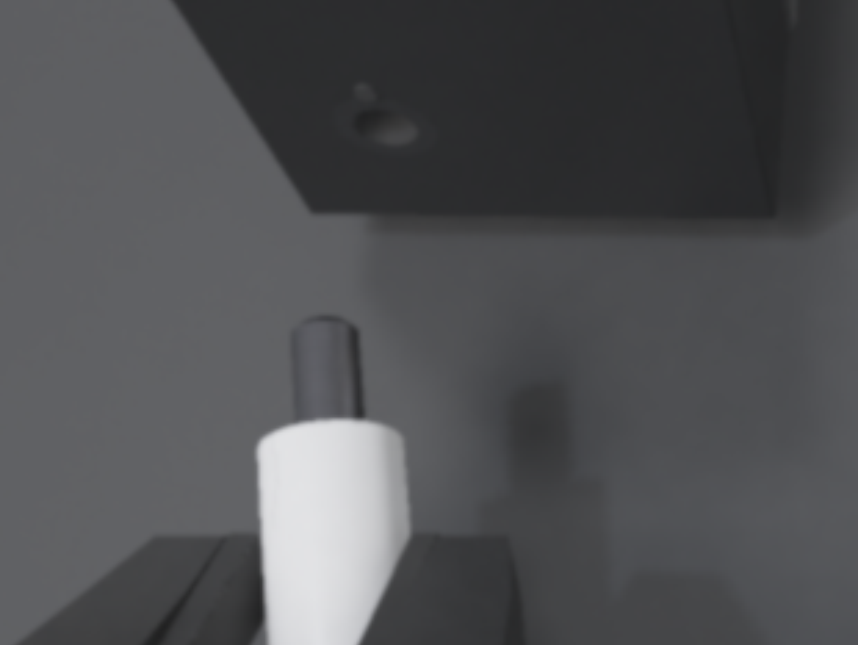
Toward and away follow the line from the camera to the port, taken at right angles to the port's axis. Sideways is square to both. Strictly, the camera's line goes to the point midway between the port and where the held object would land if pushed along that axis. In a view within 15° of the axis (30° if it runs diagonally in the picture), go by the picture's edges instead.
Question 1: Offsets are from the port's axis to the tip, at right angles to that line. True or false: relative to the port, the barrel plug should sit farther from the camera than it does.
True
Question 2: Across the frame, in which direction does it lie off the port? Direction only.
left
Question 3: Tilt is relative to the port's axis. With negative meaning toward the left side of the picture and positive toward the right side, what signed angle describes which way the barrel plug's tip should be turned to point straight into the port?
+12°
